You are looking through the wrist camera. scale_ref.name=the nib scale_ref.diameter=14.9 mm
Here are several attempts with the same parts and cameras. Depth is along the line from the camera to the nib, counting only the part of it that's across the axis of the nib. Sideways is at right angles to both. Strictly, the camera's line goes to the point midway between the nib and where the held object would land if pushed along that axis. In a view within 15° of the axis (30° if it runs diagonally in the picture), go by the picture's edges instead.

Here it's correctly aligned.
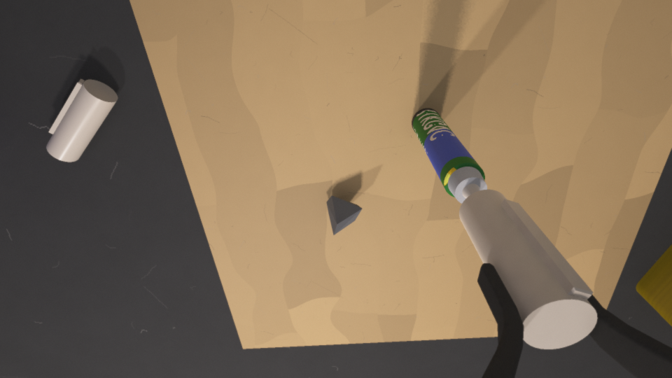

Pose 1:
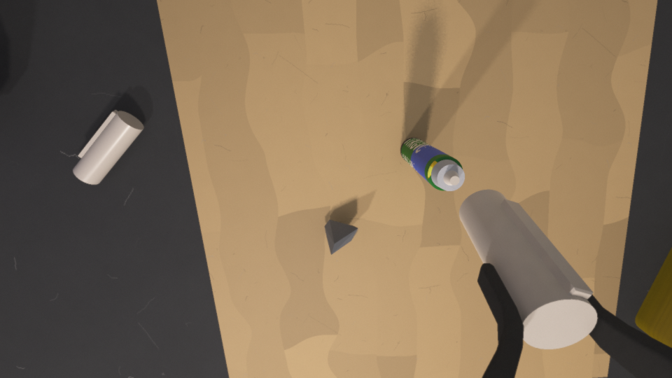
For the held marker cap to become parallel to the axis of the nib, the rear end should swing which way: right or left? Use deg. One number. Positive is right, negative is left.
0.3

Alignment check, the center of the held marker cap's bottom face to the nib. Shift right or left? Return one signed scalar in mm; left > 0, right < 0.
1.4

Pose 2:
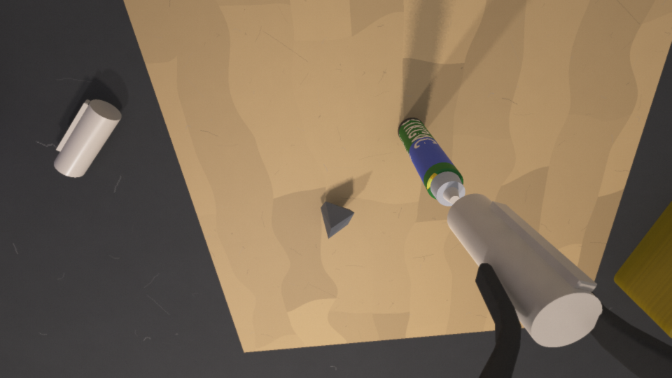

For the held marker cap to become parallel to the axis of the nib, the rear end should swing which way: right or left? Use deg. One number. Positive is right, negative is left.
-5.7

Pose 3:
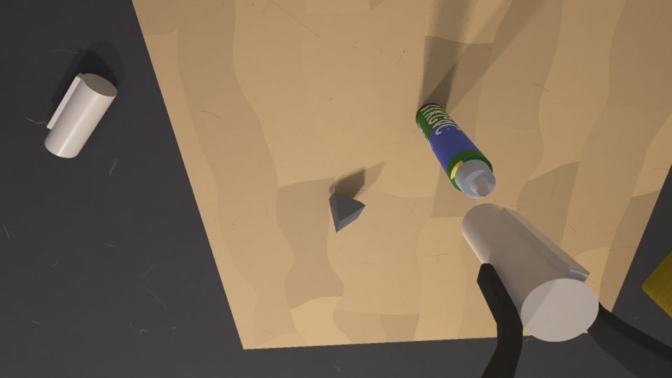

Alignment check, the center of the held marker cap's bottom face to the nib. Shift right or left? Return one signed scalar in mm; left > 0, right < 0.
-6.7

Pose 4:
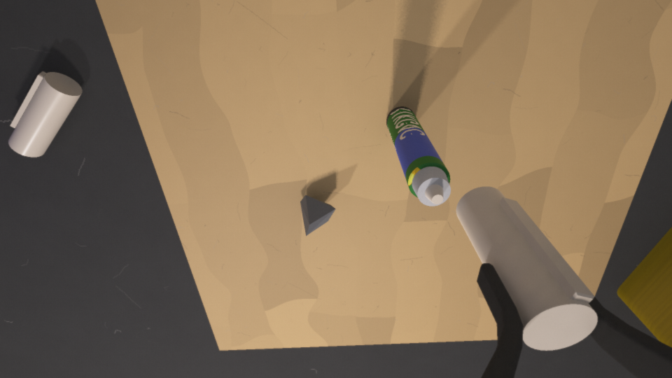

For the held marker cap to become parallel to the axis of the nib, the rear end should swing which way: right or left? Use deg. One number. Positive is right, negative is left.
-0.3

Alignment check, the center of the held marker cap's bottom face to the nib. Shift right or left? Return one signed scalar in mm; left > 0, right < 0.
12.7

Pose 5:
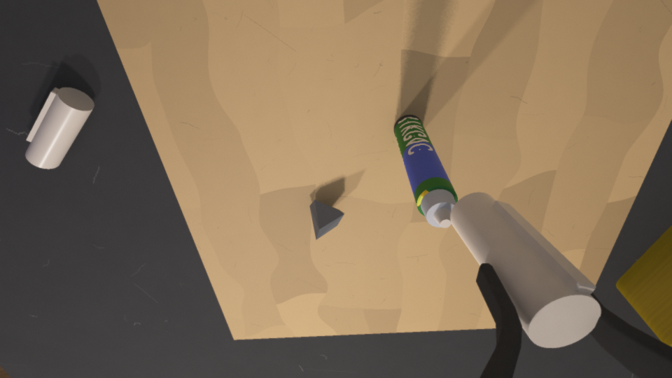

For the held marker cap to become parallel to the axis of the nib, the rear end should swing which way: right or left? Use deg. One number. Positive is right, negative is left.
-7.6

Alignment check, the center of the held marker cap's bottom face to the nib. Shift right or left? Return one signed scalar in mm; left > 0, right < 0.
11.5

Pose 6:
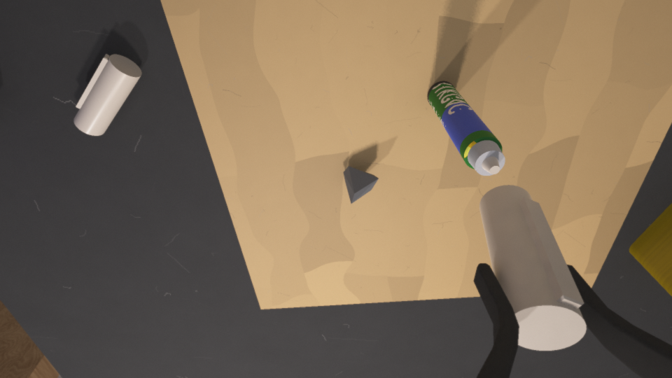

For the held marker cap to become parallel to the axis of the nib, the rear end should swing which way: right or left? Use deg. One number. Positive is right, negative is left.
8.8

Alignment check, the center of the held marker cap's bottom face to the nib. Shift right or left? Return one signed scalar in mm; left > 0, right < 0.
-4.2

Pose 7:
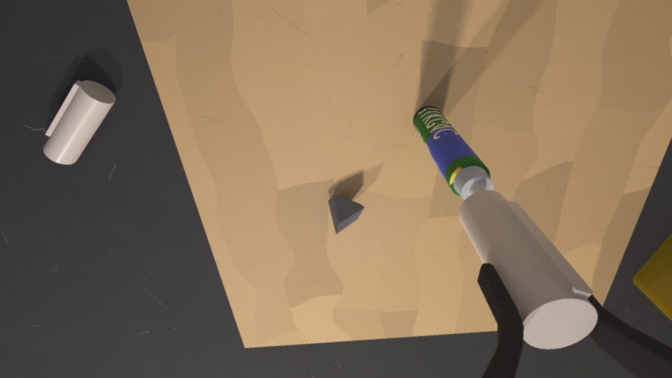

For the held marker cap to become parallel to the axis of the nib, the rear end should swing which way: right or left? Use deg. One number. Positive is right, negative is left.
0.1

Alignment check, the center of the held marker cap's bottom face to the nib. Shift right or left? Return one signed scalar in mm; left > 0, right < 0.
-2.6
